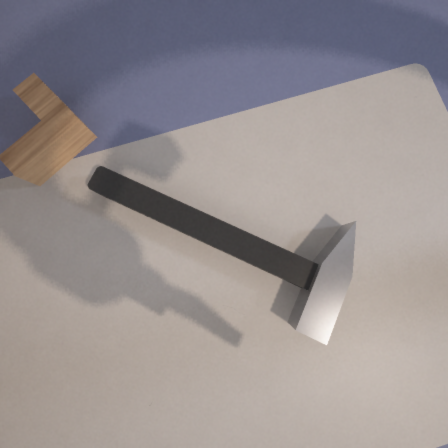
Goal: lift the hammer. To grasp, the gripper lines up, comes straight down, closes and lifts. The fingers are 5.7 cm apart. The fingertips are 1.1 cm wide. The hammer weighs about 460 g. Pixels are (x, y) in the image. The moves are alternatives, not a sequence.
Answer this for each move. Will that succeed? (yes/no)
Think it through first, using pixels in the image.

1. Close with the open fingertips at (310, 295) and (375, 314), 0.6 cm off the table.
Way in: a finger hits the hammer at (317, 305).
Answer: no

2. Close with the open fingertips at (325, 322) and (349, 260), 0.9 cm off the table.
Way in: a finger hits the hammer at (327, 325).
Answer: no
